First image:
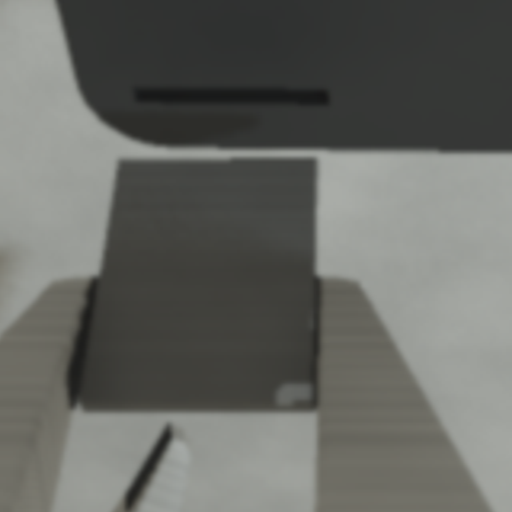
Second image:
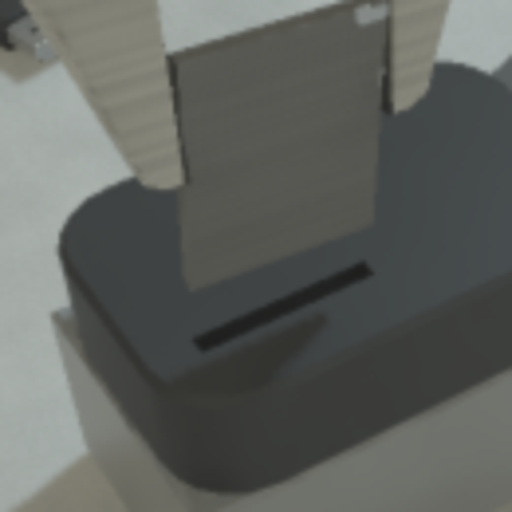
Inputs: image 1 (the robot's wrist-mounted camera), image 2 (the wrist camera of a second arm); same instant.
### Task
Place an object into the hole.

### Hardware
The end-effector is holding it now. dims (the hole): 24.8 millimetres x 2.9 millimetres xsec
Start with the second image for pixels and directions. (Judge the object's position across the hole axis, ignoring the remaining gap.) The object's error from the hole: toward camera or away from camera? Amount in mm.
Toward camera, 1.1 mm.

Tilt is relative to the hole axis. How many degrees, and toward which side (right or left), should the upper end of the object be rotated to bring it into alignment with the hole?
4° to the left

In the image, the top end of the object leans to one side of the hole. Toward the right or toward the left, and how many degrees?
Toward the right, 4°

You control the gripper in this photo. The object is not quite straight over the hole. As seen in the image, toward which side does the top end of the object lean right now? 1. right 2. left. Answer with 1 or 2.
1

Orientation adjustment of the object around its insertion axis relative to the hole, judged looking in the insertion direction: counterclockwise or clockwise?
counterclockwise

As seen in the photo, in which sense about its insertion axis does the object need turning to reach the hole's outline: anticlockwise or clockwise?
anticlockwise
